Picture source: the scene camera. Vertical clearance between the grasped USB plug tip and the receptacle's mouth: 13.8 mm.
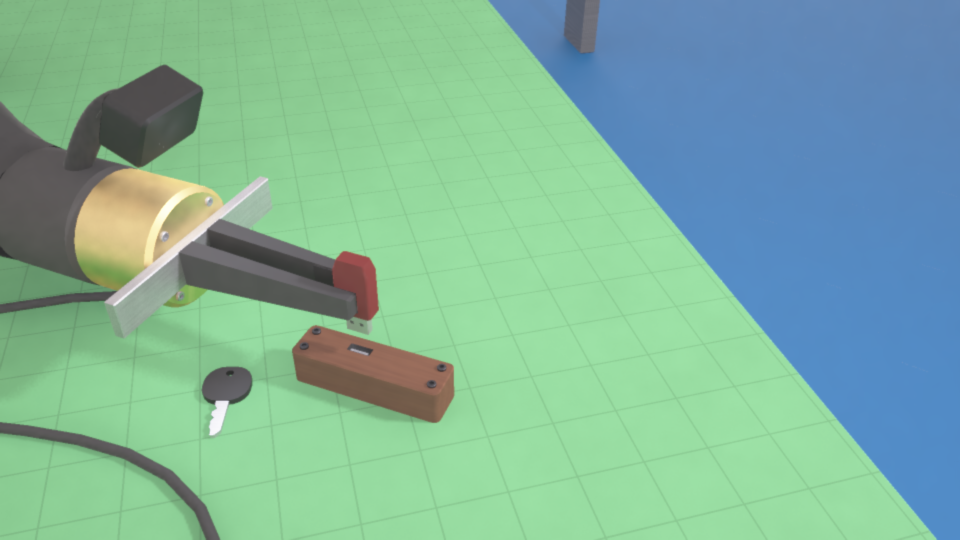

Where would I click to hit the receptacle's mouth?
(360, 349)

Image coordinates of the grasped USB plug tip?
(359, 329)

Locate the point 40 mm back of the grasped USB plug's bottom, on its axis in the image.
(353, 264)

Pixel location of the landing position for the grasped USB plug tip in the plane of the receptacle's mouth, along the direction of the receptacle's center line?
(361, 350)

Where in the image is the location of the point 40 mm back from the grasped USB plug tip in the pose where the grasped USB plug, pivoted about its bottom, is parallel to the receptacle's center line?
(353, 264)

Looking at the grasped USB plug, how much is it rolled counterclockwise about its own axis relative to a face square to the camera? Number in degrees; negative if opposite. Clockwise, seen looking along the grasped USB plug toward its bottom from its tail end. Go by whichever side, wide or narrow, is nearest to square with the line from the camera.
-32.7

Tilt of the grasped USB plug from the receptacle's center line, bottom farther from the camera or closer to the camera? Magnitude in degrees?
0.0 degrees

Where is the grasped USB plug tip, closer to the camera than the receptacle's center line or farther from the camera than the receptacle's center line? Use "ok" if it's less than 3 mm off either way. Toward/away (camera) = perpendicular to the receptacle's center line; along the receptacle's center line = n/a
ok
